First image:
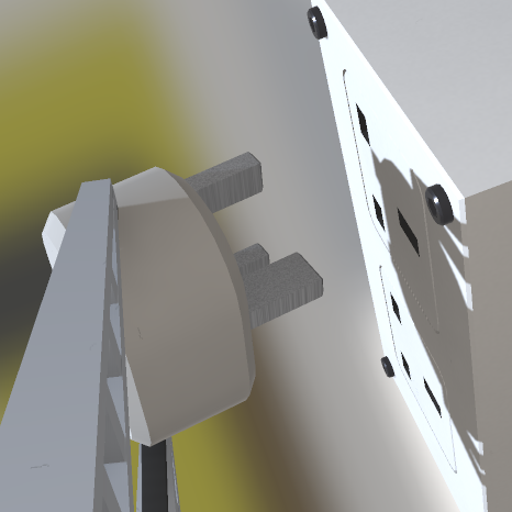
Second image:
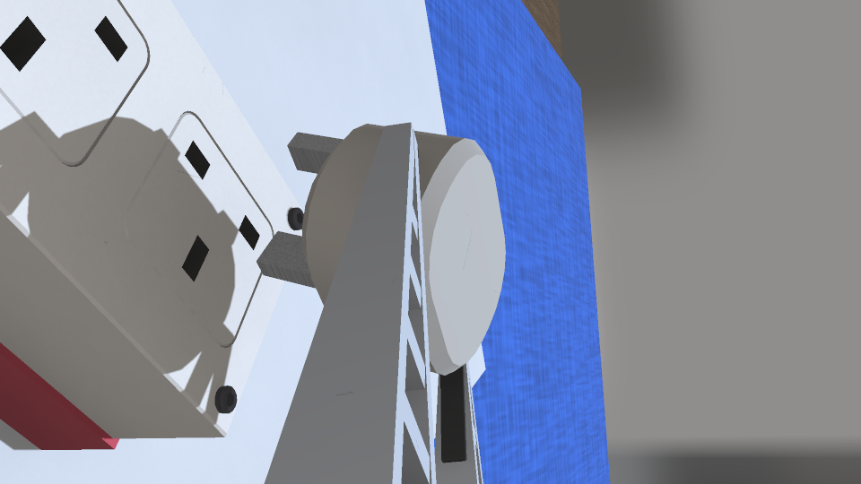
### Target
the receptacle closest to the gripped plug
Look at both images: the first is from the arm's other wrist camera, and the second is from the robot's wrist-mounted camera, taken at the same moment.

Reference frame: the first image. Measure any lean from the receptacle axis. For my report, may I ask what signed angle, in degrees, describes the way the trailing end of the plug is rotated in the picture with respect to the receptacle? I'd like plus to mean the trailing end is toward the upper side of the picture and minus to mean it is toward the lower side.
-3.6°
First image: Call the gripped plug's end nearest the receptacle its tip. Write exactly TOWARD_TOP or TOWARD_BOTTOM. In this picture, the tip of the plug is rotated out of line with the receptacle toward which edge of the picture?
TOWARD_TOP
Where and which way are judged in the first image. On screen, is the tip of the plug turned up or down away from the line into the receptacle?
up
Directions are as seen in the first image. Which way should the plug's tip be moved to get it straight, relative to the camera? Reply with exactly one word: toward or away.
toward
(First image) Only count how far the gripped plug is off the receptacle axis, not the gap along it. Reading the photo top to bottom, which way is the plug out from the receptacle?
Toward the bottom
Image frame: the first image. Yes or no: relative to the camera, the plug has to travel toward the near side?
No
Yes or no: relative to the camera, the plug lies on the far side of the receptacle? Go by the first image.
No
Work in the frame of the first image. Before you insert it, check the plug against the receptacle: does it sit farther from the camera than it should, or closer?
Closer
